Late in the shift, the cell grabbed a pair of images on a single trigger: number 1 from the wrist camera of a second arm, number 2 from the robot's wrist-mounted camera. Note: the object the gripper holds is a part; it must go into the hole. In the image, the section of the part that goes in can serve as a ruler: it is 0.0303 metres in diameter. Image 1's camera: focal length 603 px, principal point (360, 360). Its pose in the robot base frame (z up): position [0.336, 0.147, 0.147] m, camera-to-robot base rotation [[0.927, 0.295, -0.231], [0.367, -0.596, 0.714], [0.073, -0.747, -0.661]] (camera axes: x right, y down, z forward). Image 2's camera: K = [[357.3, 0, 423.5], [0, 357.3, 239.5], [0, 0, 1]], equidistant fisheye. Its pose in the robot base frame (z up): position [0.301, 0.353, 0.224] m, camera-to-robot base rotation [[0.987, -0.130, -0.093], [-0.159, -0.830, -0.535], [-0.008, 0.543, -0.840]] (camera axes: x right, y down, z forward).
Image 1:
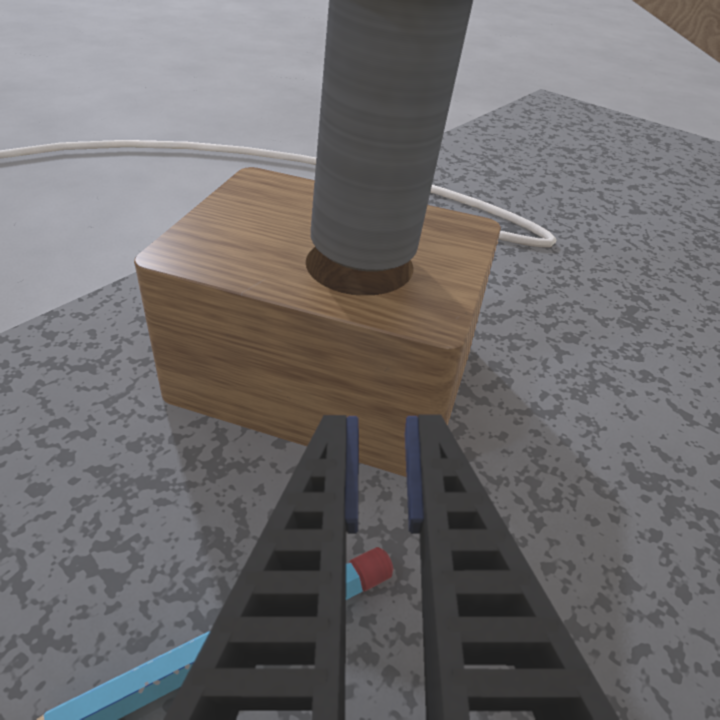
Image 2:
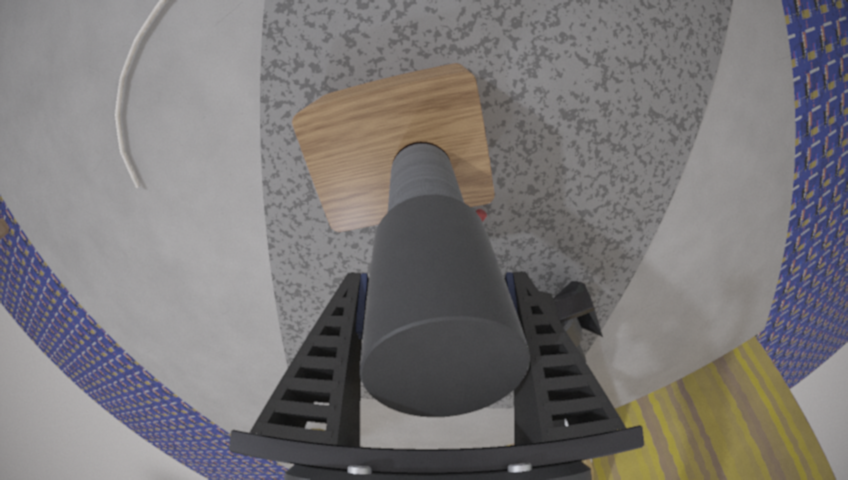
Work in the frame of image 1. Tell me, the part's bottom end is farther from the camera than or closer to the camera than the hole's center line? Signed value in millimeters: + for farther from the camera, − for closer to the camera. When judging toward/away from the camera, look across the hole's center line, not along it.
1.2
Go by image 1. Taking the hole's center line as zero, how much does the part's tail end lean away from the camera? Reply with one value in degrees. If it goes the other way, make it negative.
-1
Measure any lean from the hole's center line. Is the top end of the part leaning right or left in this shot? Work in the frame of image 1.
Right.
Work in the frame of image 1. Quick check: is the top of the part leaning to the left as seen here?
No.
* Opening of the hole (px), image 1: (359, 264)
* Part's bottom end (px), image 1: (363, 244)
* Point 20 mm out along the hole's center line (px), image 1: (365, 199)
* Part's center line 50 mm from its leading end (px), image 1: (392, 54)
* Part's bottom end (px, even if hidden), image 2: (421, 171)
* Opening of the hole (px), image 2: (421, 169)
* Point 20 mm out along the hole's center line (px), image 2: (421, 185)
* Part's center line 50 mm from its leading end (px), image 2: (427, 221)
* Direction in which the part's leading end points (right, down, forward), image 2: [-0.05, -0.54, 0.84]
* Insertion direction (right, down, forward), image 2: [0.01, -0.54, 0.84]
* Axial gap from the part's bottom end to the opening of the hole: 5.9 mm
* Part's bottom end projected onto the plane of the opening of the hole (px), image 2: (421, 167)
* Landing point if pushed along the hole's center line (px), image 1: (362, 261)
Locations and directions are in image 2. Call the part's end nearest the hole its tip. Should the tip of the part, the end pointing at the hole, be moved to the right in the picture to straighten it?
Yes
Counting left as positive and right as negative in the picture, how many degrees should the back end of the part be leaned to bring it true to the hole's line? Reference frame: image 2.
3°
